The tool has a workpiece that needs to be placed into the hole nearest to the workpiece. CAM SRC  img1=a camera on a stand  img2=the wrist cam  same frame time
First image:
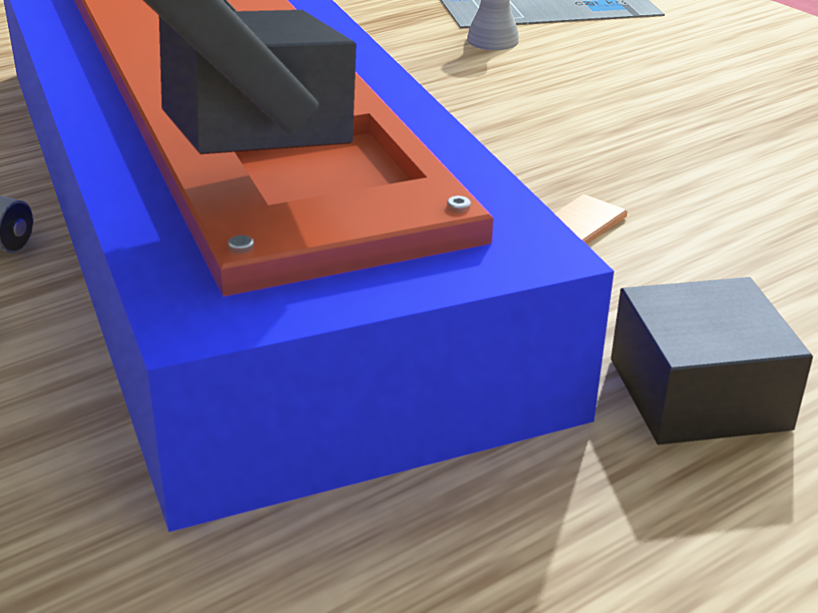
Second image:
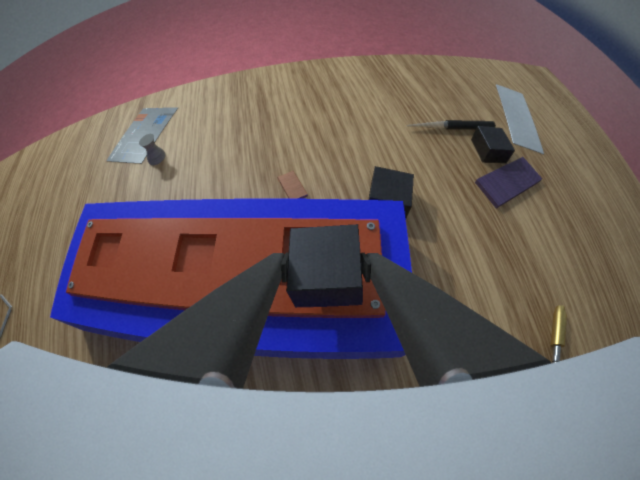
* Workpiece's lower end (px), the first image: (254, 127)
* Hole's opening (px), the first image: (322, 155)
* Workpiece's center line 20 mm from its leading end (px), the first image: (254, 30)
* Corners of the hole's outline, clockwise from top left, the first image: (223, 135), (369, 113), (427, 177), (268, 205)
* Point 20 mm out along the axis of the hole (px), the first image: (320, 71)
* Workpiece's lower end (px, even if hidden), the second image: (328, 276)
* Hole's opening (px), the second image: (314, 255)
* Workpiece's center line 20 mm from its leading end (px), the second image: (324, 256)
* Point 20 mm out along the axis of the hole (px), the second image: (313, 238)
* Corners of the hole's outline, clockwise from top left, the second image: (283, 226), (345, 227), (347, 286), (279, 285)
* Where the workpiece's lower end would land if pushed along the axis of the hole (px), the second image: (327, 285)
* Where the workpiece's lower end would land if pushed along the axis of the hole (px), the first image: (257, 183)

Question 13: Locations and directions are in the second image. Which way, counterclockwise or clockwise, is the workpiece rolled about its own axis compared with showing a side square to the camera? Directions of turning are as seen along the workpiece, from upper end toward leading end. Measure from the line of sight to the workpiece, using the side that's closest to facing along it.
Clockwise

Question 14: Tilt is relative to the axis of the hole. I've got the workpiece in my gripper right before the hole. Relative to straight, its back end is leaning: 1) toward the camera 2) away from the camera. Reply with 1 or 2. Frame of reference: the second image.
2

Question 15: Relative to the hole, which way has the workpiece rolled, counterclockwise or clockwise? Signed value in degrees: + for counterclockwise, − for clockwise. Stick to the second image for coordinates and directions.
1

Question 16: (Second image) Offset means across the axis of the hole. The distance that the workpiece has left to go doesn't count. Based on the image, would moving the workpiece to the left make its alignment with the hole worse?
No

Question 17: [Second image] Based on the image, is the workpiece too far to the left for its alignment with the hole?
No

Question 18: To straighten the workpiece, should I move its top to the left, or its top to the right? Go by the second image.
Top to the right

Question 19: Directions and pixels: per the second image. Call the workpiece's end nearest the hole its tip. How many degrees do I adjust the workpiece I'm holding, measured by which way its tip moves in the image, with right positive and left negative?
-7°

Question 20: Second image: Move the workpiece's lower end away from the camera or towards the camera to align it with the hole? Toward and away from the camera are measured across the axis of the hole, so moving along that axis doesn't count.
Away

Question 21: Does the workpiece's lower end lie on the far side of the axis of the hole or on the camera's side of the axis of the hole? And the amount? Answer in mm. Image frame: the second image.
Camera's side, 17.3 mm

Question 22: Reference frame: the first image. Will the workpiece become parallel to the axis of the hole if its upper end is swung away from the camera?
No
